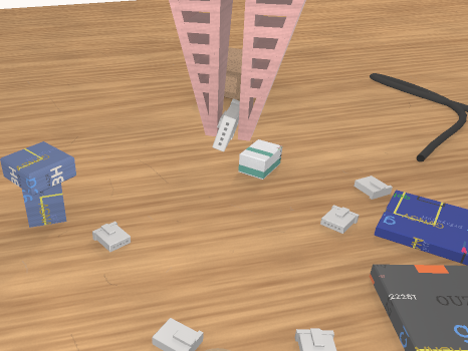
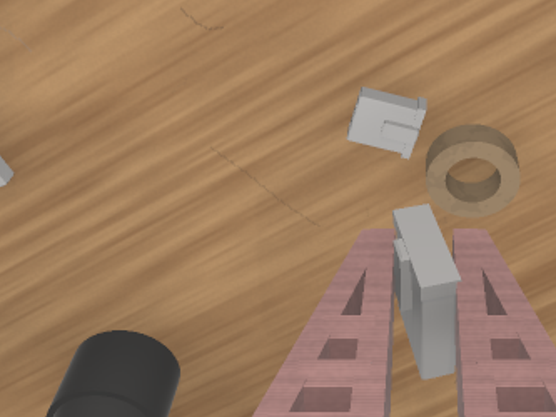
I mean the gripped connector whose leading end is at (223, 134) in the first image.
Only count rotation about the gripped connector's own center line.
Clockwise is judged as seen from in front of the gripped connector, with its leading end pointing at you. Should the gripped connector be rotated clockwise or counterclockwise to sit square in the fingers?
Counterclockwise
